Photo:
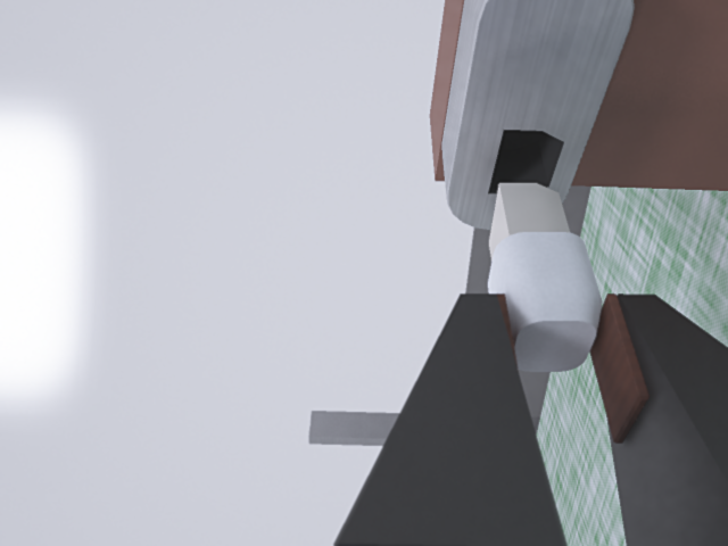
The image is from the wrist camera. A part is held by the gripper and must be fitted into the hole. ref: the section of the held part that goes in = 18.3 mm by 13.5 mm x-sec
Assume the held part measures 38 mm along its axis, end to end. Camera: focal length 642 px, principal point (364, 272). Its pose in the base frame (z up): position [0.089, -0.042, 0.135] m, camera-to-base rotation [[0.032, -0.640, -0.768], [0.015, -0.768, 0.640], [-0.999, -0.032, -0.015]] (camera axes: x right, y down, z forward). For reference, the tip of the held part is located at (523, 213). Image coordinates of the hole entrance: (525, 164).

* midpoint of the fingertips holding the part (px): (547, 318)
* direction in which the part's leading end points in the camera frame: [0.02, -0.74, 0.68]
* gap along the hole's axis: 6.1 mm
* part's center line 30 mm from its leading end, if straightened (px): (544, 320)
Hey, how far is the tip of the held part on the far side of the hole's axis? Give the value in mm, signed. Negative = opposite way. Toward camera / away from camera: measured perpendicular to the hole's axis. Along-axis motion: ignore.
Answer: 9.0
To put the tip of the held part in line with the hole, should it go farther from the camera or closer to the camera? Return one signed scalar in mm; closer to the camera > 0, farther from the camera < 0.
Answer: 9.0
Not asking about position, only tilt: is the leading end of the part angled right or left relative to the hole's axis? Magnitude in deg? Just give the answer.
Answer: left, 1°
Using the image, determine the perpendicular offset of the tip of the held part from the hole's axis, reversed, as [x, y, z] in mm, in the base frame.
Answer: [9.4, 0.0, 0.6]
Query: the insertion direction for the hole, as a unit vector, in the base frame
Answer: [0.00, 1.00, 0.00]
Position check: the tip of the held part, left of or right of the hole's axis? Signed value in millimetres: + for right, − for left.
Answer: -2.8
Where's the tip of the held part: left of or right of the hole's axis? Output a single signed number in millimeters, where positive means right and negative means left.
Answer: -2.8
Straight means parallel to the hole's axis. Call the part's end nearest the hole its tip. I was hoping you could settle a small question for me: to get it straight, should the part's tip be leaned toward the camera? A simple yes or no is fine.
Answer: Yes
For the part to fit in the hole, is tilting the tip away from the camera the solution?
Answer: No
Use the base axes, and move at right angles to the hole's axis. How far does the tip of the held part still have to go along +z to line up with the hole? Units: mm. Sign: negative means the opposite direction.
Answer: 0.6
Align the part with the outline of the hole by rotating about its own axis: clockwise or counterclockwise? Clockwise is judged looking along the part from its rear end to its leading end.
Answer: clockwise
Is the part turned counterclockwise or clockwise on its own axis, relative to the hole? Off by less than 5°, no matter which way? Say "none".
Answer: none
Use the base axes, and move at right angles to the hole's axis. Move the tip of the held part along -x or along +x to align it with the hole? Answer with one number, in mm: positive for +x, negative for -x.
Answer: 9.4
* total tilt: 3°
